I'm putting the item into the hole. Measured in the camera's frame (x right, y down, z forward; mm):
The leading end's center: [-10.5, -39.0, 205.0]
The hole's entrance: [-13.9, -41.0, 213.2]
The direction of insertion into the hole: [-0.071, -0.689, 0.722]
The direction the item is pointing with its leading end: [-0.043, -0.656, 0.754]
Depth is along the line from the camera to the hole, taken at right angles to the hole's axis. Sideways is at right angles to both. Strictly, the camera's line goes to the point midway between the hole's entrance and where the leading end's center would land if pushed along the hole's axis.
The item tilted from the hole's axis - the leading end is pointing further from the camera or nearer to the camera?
further

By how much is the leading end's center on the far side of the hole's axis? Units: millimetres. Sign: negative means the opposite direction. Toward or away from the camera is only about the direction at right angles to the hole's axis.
-4.2

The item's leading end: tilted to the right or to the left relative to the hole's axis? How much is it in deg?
2 degrees right

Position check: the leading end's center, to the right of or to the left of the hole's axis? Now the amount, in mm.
2.9 mm right
